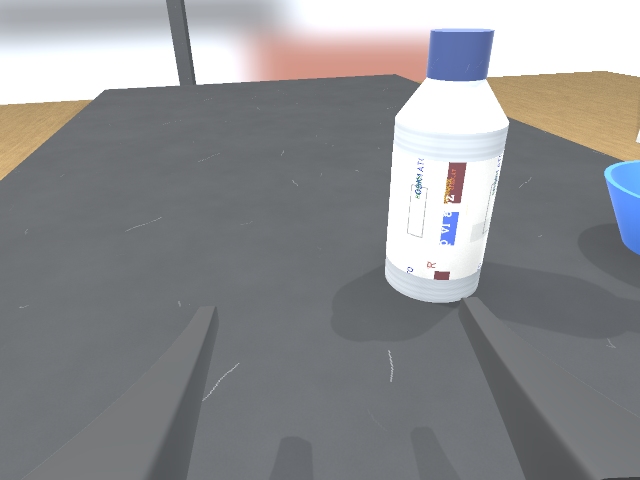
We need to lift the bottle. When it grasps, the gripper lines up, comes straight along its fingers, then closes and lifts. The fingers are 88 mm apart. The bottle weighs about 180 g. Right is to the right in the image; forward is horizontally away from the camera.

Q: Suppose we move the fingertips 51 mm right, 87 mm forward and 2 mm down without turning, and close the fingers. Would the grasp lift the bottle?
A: Yes

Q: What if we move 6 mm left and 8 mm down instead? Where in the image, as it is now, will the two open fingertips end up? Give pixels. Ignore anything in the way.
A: (204, 330) and (440, 322)
